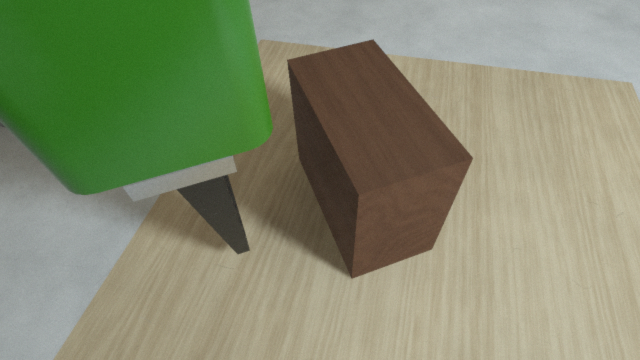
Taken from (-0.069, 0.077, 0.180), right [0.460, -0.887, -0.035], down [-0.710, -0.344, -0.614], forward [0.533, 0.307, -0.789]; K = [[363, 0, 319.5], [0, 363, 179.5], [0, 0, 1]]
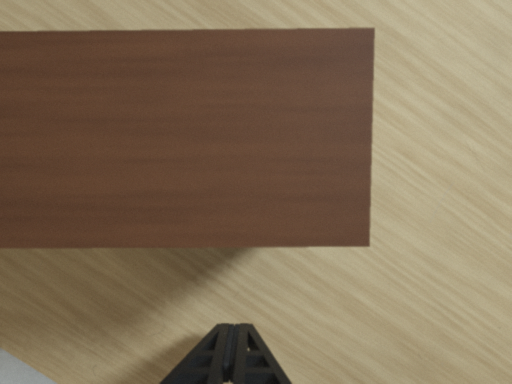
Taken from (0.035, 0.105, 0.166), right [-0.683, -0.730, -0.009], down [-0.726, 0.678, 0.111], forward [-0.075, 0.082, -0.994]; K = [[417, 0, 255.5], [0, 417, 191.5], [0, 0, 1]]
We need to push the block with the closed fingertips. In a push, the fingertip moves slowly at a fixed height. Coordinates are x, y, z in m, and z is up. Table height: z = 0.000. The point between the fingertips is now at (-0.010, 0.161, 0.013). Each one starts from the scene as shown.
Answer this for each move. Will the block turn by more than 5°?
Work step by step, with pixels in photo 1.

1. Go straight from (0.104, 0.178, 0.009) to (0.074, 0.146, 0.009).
Center of mass: (362, 158)
Path: (313, 105) to (336, 148)
The line of the push goes through the center of mass.
That leaves almost no lever to turn it.
Answer: No

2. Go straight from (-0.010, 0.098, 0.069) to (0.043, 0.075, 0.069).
Center of mass: (362, 158)
Path: (355, 236) to (461, 154)
Looking along the push, its line passes 0.043 m right of the center of mass.
Pushing on the right turns it counterclockwise.
Answer: Yes

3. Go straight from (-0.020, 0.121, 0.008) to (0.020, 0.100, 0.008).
Center of mass: (362, 158)
Path: (297, 295) to (370, 245)
Looking along the push, its line passes 0.031 m right of the center of mass.
Pushing on the right turns it counterclockwise.
Answer: Yes

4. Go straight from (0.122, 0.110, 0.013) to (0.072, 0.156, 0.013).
Center of mass: (362, 158)
Path: (416, 114) to (320, 141)
Looking along the push, its line passes 0.042 m right of the center of mass.
Pushing on the right turns it counterclockwise.
Answer: Yes
